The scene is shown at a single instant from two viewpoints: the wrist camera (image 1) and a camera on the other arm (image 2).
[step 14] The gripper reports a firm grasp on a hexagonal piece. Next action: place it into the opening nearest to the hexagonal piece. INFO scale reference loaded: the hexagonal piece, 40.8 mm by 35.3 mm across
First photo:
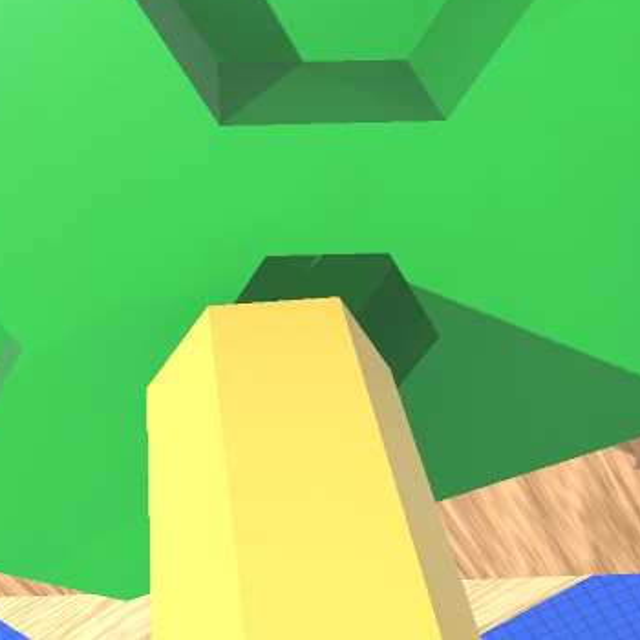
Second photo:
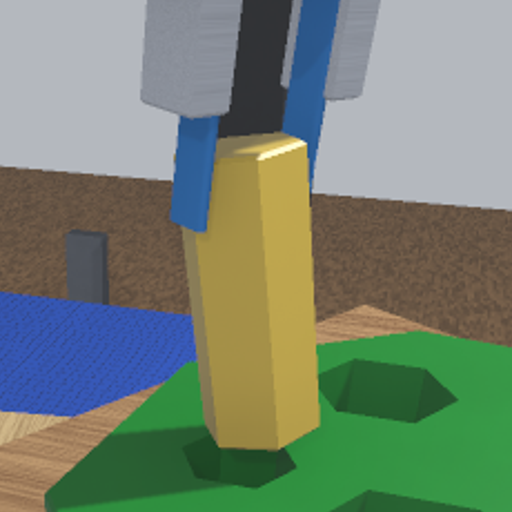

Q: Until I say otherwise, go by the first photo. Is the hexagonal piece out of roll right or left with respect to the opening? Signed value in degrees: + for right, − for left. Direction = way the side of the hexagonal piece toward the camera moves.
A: 1

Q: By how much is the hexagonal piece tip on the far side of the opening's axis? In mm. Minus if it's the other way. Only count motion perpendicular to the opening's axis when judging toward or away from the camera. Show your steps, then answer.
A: The first photo: tip at (269,373), opening at (323,339)
The second photo: tip at (261,427), opening at (238,457)
Let g be the gap along the axis, d the offset away from the first photo's camera, and s the offset to the right in the first photo
s ≈ -10.1 mm
In the first photo it looks 3.7 mm out along the axis: 0.64 g + 0.77 d + 0.04 s = 3.7
In the second photo it looks 6.9 mm across the axis (right is positive): -0.83 d - 0.56 s = 6.9
Solving: g = 8.2 mm, d = -1.5 mm
So: -1.5

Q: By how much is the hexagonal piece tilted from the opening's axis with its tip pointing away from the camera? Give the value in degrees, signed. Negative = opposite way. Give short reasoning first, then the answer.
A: If it were straight, the hexagonal piece would be seen about 41° from end-on
It's seen about 50° from end-on
Its rear end leans 50 - 41 = 9° away from the camera, so its tip points towards the camera
So: -9

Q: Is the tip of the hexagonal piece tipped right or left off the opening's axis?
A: left
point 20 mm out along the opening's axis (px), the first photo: (340,423)
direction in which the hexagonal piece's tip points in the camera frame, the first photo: [-0.11, -0.55, 0.83]
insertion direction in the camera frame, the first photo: [-0.03, -0.43, 0.90]
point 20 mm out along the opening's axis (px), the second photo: (242,405)
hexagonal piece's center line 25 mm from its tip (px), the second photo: (255,360)
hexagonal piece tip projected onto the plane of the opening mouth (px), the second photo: (259,447)
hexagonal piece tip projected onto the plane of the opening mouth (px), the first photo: (266,340)

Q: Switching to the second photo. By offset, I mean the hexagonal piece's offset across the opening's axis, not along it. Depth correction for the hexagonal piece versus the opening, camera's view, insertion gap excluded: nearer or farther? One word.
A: nearer
